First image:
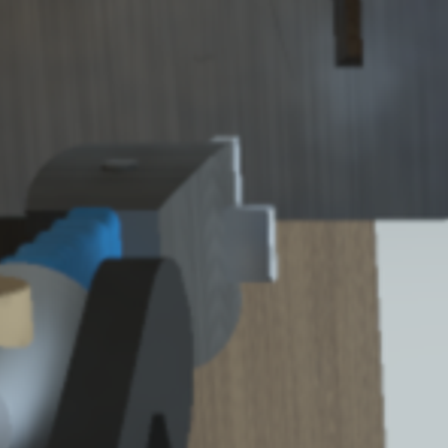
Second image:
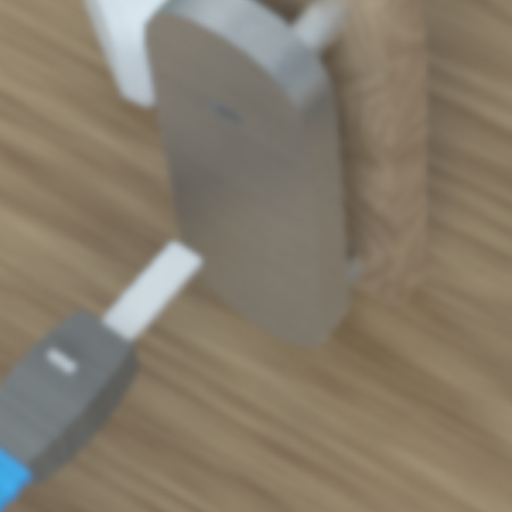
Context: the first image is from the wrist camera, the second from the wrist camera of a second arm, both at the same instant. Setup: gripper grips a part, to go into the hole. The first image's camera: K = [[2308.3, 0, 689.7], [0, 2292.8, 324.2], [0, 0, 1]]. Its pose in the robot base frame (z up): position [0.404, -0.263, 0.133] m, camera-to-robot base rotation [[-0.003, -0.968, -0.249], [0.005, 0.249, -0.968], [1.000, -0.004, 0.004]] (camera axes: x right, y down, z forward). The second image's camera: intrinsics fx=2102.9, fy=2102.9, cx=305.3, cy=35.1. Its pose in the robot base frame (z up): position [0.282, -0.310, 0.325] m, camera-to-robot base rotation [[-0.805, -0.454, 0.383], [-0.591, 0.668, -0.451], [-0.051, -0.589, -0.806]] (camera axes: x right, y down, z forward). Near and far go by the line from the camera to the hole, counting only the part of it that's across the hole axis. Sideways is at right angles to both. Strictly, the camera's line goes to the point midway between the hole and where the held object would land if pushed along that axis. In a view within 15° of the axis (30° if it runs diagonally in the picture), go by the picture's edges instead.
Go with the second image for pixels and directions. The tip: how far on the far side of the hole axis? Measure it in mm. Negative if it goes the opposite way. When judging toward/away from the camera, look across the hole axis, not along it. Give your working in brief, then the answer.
Tip at (187, 252), hole at (224, 111)
Gap along the axis ≈ 16.3 mm
Pushed straight in, it lands at (268, 159)
Its miss has a component of 6.2 px further from the camera
Scale that way ≈ 3.26 px/mm
Offset = 6.2 / 3.26 = 1.9 mm
Answer: 1.9

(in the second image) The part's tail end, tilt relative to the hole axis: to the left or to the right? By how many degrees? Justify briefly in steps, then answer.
Tip at (187, 252)
30 mm back along its center line: (22, 438)
If it were straight, that would be at (25, 440)
The difference has a component of 4.4 px to the left
At about 8.77 px/mm, that's 4.4 / 8.77 = 0.5 mm
Its tail end leans asin(0.5 / 30) = 1° that way, so its tip points to the right
Answer: 1° left

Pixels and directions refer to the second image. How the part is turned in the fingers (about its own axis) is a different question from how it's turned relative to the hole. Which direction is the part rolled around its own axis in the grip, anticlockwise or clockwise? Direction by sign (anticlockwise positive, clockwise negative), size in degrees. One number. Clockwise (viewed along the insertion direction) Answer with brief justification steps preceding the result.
Across its tip, its midline runs from (173, 243) to (202, 262)
Square in the fingers, that would run from (173, 243) to (202, 262)
So it's rolled about 0°
Answer: 0

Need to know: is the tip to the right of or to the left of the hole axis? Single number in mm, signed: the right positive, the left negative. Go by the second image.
8.0
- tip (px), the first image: (229, 171)
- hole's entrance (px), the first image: (347, 30)
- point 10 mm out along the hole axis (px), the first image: (325, 50)
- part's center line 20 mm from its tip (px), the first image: (157, 237)
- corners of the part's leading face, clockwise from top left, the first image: (217, 135), (238, 135), (241, 207), (220, 208)
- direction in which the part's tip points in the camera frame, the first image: [-0.01, -0.23, 0.97]
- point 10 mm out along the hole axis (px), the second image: (173, 168)
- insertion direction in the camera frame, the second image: [0.59, -0.67, 0.45]
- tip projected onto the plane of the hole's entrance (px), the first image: (275, 127)

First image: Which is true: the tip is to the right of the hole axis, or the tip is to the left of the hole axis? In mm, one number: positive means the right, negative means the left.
-5.1

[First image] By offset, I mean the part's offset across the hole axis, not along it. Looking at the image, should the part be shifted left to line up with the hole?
No
